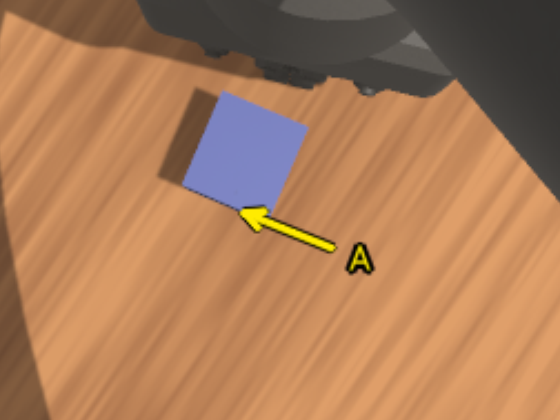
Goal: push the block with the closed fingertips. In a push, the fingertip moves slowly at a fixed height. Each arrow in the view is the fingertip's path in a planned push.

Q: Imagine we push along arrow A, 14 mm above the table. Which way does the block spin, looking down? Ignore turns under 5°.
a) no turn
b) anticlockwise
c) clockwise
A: c
